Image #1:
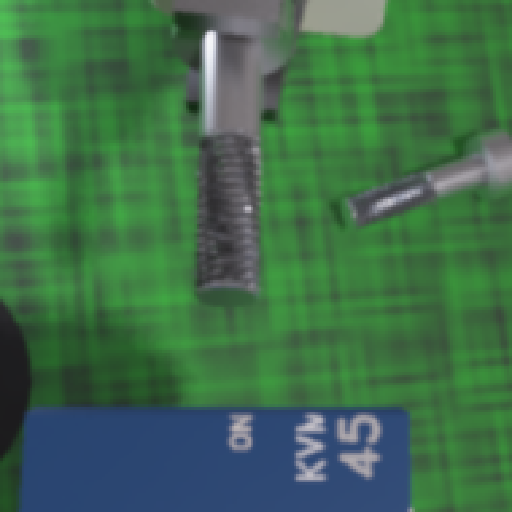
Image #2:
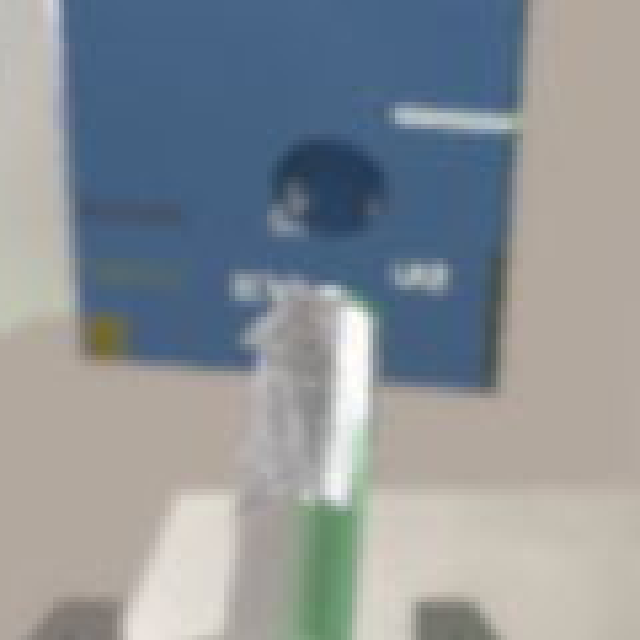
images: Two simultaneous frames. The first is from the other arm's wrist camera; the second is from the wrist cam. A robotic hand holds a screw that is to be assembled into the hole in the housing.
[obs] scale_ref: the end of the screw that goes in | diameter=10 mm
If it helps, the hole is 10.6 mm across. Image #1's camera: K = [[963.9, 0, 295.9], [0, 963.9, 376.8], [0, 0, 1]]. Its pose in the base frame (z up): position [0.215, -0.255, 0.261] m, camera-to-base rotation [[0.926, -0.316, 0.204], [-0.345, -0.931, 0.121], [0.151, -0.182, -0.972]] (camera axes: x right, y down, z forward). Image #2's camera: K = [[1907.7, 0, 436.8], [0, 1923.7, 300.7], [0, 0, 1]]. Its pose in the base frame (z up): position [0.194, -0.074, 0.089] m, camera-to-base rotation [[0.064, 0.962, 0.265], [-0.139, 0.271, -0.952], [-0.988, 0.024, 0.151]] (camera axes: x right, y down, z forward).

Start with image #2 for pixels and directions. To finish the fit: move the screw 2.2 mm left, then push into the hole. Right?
Not yet. Tilt the screw's rear end 3° left, pivoting on its tip. Then make that move, and push it straight in.

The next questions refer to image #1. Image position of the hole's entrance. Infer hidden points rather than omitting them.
x=222, y=437

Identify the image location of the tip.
x=227, y=298

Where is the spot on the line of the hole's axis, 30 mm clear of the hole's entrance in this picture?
x=226, y=237

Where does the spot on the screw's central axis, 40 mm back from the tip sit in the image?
x=232, y=60

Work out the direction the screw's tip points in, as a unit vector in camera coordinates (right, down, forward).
[0.00, 0.97, -0.26]

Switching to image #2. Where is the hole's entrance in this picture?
x=330, y=188

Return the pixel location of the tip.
x=324, y=332

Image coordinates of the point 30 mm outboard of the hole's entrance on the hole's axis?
x=283, y=395

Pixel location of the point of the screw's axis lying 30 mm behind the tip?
x=289, y=593

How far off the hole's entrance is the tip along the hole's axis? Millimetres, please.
21.3 mm

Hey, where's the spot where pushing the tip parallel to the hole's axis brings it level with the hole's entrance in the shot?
x=353, y=191

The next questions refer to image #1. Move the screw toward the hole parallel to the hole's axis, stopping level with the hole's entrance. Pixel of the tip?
x=224, y=440

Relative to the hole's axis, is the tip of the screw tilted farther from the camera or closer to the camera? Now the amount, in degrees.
closer, 3°

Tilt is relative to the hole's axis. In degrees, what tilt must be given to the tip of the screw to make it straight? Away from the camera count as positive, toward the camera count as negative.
+3°
